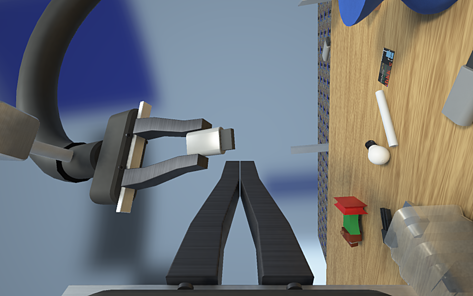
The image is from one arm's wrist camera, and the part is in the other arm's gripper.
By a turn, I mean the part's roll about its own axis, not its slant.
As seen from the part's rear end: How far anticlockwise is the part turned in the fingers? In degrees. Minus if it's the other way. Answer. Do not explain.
-15
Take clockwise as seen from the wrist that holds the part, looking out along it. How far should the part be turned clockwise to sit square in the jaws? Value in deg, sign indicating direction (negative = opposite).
-15
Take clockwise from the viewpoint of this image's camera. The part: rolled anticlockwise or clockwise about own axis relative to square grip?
anticlockwise
